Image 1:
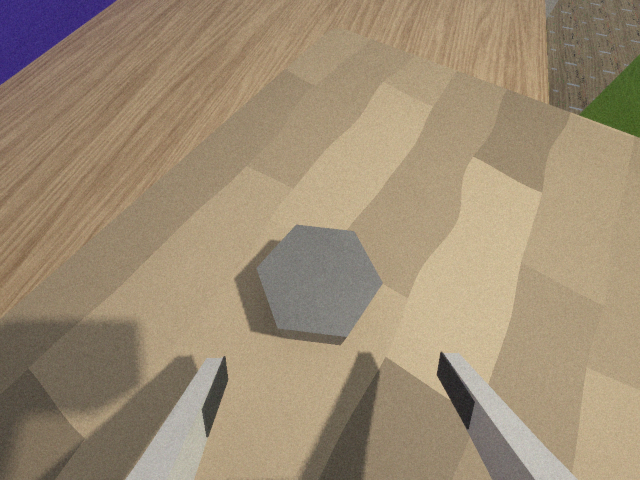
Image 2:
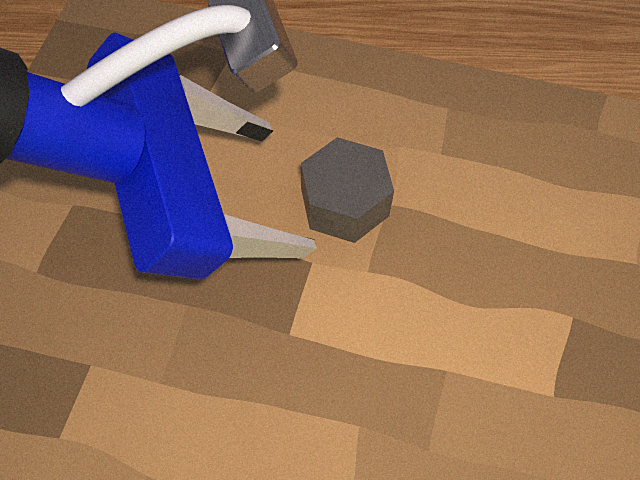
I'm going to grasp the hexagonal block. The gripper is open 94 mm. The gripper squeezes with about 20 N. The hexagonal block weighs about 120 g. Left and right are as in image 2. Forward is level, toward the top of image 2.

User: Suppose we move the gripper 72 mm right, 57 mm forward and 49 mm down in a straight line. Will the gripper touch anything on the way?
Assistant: Yes
